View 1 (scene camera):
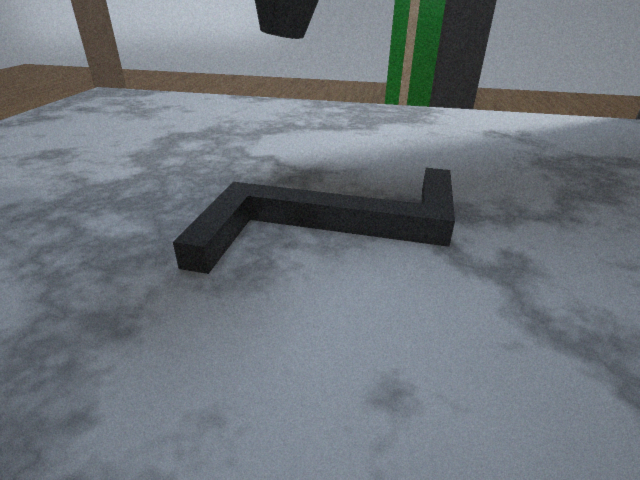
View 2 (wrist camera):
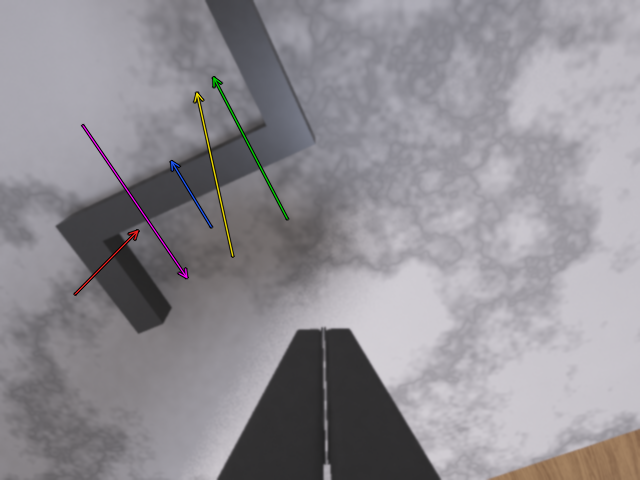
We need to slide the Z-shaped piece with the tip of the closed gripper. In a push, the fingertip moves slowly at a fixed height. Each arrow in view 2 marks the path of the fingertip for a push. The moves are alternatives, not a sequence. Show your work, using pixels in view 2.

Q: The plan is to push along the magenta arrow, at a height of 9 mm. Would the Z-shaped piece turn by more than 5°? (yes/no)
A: Center of mass: [184, 181]
Path: [82, 125] to [186, 277]
Looking along the push, its line passes 23 mm right of the center of mass.
Pushing on the right turns it counterclockwise.
Answer: yes

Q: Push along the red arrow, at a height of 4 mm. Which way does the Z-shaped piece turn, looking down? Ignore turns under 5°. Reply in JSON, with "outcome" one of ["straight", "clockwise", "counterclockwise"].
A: Center of mass: [184, 181]
Path: [75, 294] to [137, 231]
The line of the push goes through the center of mass.
That leaves almost no lever to turn it.
Answer: {"outcome": "straight"}
